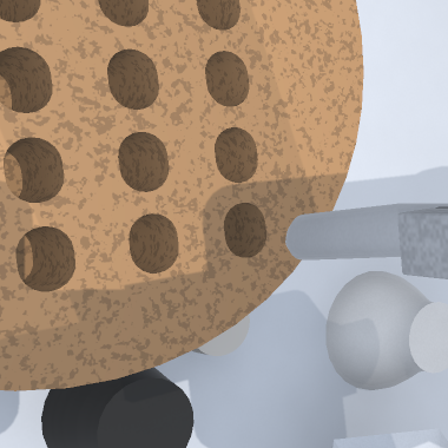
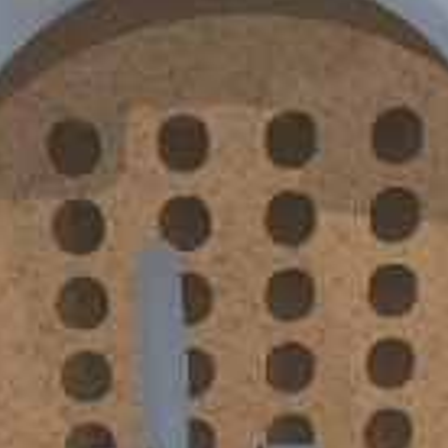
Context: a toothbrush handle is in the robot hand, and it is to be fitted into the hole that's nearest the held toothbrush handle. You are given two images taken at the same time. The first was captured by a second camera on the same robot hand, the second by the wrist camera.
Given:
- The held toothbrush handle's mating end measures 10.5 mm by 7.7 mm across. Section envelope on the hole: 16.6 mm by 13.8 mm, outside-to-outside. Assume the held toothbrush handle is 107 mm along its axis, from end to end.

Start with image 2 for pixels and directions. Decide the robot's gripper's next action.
Swing the toothbrush handle's back end 2° to the near side, pivoting on its leading end. Twist it 20° counterclockwise, as seen from its back end. Shift the toothbrush handle 7.2 mm right. Then push it straight in.

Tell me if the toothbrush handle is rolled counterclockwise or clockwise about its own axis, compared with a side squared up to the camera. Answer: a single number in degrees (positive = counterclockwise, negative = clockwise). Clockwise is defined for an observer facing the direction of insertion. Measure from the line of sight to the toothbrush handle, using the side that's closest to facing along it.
-21
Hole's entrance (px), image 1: (154, 243)
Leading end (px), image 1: (295, 237)
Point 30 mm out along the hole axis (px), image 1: (204, 243)
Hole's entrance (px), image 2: (183, 143)
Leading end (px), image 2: (155, 253)
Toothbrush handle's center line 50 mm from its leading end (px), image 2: (164, 408)
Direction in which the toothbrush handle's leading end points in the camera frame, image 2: [-0.09, -0.29, 0.95]
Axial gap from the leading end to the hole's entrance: 60.8 mm
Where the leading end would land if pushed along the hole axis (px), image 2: (155, 145)
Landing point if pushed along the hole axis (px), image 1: (178, 239)
